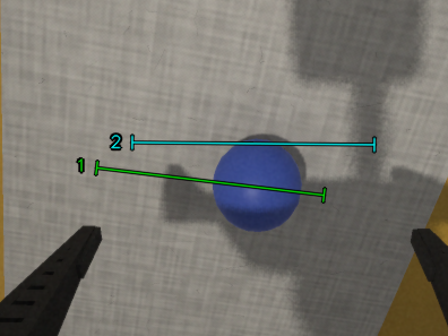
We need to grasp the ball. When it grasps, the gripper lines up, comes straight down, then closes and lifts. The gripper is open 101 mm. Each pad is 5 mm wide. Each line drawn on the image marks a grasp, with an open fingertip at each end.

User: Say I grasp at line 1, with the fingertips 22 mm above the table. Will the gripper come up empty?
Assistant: No.
